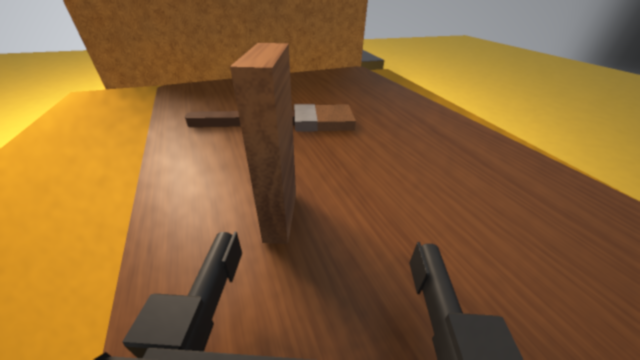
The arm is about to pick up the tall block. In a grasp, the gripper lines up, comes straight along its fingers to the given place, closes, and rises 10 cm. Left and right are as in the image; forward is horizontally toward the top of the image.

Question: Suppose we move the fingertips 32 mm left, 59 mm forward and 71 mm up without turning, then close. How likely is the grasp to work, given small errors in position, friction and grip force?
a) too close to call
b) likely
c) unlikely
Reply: b
